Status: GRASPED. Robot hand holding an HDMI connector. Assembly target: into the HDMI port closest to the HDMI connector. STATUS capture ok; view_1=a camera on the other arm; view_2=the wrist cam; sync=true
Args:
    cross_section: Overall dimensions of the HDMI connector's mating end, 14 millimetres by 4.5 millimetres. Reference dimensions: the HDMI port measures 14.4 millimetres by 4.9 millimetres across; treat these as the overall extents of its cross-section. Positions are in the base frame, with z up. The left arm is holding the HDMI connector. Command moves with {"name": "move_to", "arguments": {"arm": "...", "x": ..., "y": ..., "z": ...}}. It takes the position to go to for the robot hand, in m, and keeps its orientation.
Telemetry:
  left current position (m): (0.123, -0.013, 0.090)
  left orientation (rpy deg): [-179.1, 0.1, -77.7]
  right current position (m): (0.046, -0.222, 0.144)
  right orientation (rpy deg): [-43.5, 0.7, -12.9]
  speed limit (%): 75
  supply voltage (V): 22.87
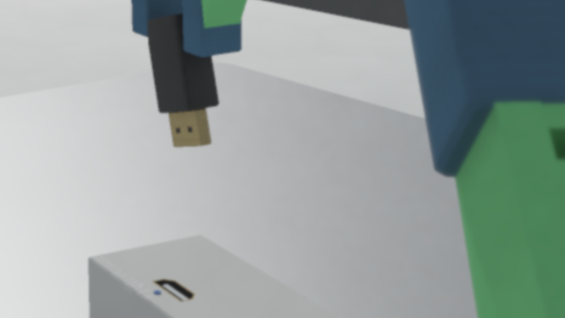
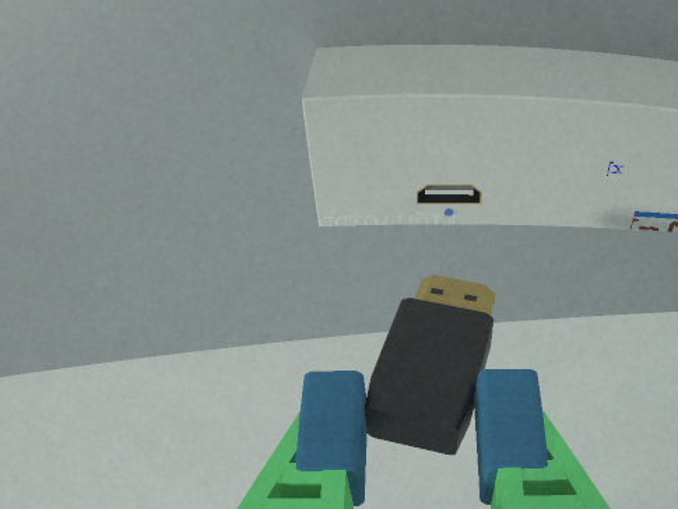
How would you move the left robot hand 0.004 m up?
{"name": "move_to", "arguments": {"arm": "left", "x": 0.123, "y": -0.013, "z": 0.094}}

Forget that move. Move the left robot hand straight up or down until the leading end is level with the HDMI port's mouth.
{"name": "move_to", "arguments": {"arm": "left", "x": 0.123, "y": -0.013, "z": 0.053}}
